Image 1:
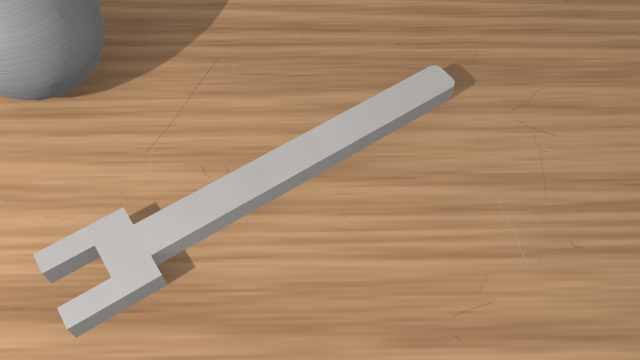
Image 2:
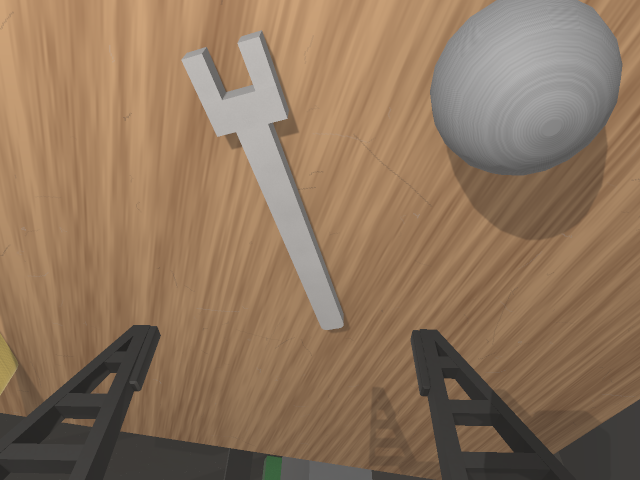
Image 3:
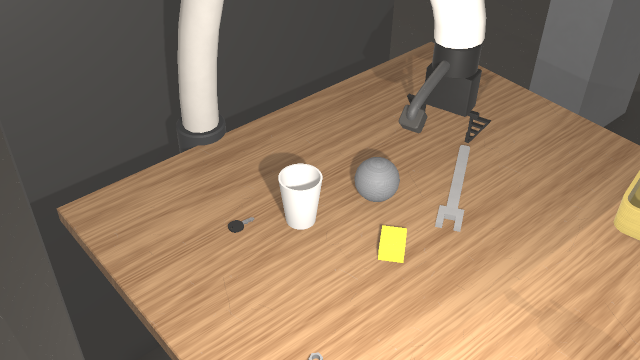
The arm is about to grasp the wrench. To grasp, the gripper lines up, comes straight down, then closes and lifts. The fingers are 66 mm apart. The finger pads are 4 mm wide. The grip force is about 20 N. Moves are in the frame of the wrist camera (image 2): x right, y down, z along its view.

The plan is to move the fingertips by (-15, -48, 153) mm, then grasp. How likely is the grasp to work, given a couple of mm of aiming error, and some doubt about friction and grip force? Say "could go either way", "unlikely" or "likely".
likely

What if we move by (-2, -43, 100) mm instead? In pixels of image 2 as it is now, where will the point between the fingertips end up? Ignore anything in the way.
(296, 202)

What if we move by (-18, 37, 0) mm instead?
(217, 473)

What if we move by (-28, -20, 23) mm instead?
(203, 252)

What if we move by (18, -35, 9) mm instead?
(351, 201)

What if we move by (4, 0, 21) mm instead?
(304, 317)

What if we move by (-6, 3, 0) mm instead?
(263, 343)

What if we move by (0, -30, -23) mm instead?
(276, 213)

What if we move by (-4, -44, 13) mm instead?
(276, 170)
